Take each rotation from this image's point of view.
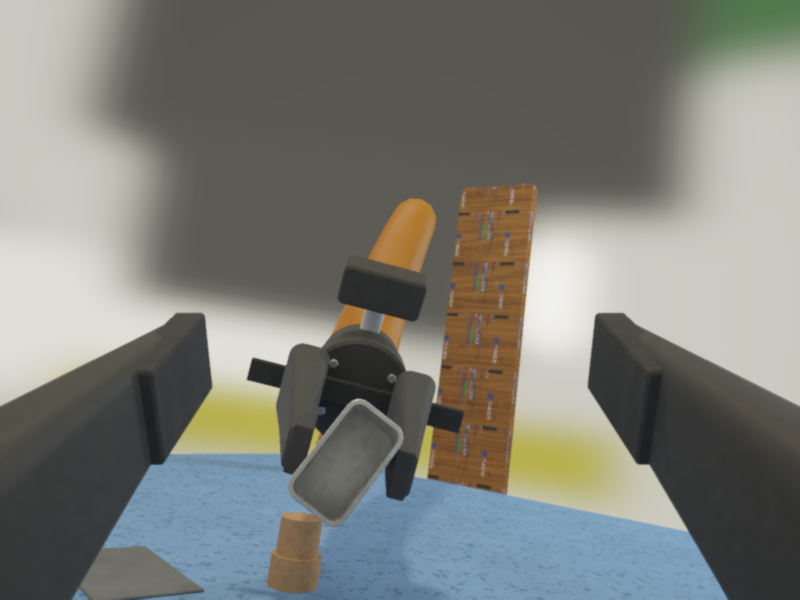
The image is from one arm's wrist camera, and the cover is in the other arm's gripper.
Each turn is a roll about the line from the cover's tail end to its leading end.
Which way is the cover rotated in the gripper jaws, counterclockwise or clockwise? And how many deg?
Clockwise, 24°
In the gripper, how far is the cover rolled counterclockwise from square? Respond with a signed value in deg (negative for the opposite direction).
-24
